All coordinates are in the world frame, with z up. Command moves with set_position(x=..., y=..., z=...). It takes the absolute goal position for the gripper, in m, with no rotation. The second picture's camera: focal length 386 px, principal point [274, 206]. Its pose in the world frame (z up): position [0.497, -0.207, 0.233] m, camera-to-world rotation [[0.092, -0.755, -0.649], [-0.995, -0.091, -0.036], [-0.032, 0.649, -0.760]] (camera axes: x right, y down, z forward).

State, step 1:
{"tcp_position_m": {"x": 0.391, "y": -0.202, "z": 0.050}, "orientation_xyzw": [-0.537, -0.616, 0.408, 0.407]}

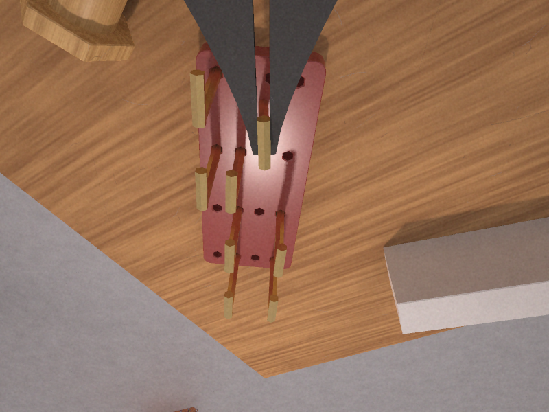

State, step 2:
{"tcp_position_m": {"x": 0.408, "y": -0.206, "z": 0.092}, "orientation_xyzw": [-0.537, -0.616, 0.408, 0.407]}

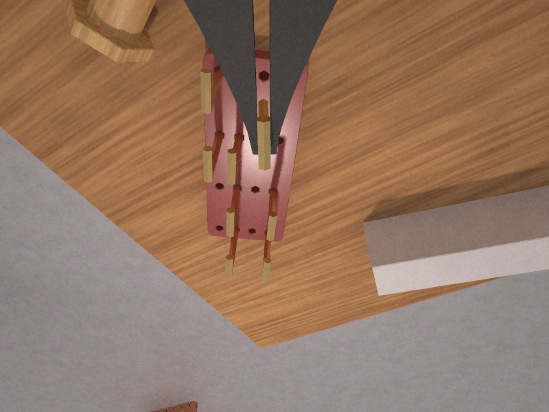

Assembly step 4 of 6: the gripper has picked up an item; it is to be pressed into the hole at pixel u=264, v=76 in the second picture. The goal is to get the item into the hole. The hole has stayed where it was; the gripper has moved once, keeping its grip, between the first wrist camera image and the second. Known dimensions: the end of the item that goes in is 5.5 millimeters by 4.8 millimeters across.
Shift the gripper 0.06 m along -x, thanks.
set_position(x=0.348, y=-0.206, z=0.092)

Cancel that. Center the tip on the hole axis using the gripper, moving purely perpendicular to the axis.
set_position(x=0.404, y=-0.204, z=0.092)

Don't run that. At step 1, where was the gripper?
{"x": 0.391, "y": -0.202, "z": 0.050}
